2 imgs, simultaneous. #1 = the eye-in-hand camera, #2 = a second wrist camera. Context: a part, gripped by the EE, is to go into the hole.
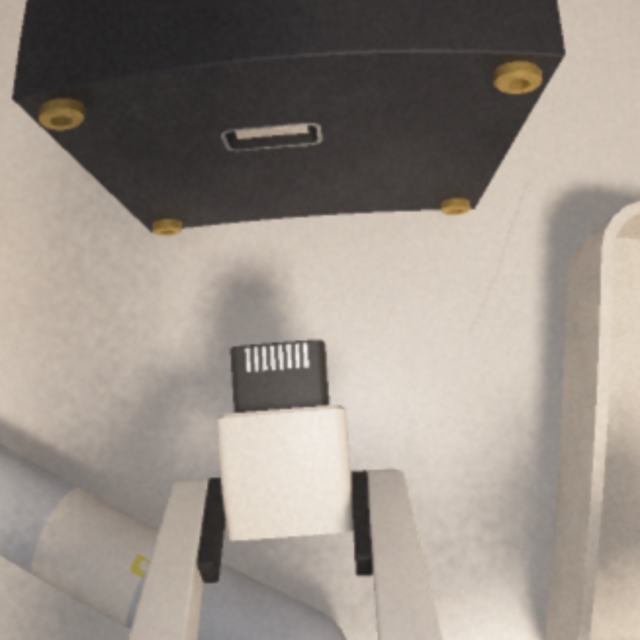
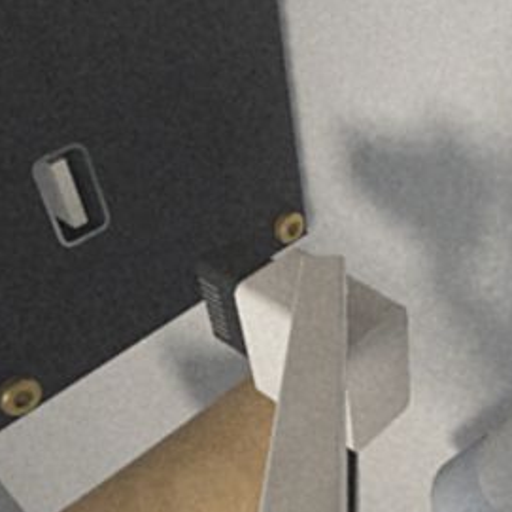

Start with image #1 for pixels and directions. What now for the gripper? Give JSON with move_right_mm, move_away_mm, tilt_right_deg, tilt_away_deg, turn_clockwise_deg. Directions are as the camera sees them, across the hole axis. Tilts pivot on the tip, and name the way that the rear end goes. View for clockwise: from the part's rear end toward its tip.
{"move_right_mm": 0.1, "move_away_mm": 0.1, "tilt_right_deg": 0, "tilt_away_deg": 0, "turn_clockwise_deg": 0}
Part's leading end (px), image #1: (278, 345)
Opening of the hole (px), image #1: (272, 137)
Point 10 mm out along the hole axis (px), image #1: (273, 193)
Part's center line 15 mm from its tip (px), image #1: (285, 443)
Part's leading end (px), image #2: (225, 288)
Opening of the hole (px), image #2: (73, 196)
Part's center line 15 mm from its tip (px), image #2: (302, 335)
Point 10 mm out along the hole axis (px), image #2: (113, 220)
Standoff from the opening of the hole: 0.0345 m
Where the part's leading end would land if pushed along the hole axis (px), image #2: (72, 196)
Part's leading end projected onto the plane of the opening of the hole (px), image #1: (271, 137)
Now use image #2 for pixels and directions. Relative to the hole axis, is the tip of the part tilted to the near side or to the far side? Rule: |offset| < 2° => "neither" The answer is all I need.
neither
